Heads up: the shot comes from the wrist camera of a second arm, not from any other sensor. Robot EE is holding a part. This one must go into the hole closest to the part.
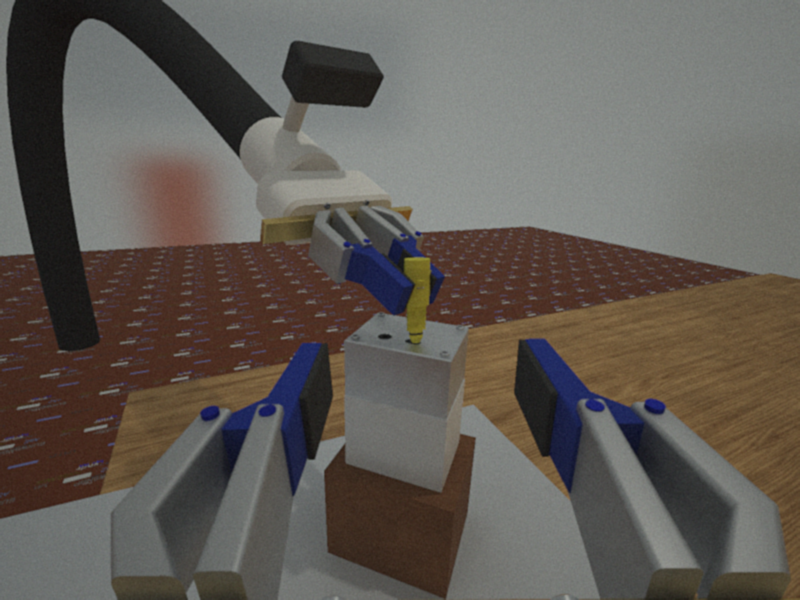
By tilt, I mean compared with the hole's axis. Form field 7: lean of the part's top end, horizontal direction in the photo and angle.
Left, 2°
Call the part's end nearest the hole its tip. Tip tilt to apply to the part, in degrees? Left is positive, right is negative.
+2°
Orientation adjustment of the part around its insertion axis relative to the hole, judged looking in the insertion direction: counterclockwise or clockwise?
clockwise
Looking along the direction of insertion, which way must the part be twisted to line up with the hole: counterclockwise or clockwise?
clockwise
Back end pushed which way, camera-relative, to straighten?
Toward the camera.
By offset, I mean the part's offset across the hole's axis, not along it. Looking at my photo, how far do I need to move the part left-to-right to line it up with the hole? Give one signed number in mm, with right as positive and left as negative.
-2.0 mm
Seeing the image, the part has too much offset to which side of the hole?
The right
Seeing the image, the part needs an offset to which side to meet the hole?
The left
